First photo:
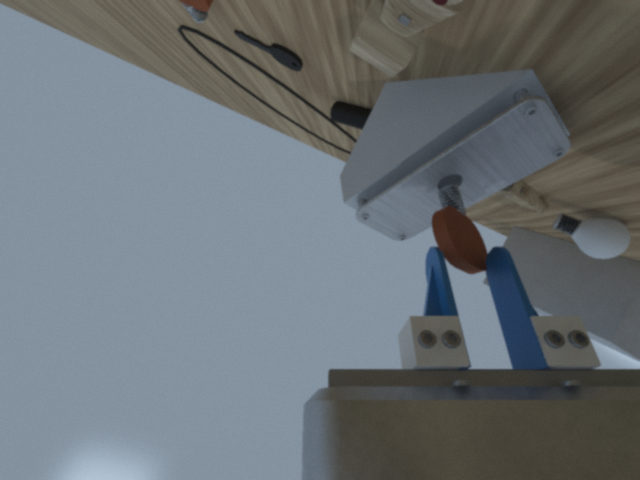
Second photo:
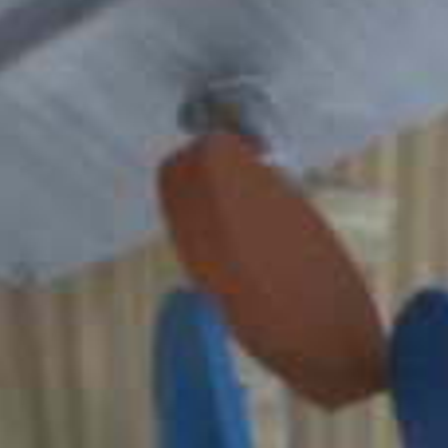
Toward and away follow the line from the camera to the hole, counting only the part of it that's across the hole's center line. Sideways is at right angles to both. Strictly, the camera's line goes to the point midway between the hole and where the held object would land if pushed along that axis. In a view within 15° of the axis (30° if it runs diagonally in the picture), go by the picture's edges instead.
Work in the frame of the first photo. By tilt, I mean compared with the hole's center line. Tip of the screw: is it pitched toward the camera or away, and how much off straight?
Toward, 5°
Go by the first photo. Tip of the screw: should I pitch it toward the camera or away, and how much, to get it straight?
Away, 5°
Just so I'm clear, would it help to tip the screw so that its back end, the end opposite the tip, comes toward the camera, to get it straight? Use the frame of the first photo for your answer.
Yes
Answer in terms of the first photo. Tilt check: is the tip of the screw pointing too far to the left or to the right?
right
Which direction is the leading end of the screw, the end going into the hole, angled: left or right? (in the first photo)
right
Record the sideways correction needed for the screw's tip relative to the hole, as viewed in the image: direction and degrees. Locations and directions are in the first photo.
Left, 5°
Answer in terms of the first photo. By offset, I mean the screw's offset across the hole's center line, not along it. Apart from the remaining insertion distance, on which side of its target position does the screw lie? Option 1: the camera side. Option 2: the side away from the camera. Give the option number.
2
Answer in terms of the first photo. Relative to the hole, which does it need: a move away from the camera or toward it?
toward
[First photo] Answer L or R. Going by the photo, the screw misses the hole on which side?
L
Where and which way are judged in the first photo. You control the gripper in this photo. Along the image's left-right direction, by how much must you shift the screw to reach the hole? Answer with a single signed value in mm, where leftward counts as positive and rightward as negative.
-2 mm
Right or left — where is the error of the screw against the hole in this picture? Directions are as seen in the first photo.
Left
